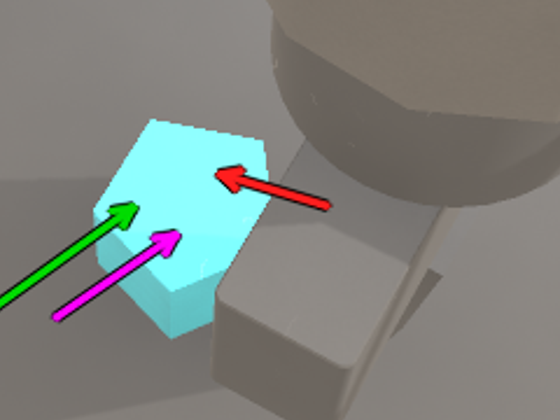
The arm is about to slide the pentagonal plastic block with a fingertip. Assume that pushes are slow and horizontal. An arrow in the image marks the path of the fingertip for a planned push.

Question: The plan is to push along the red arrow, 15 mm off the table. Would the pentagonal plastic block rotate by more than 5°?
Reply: Yes.
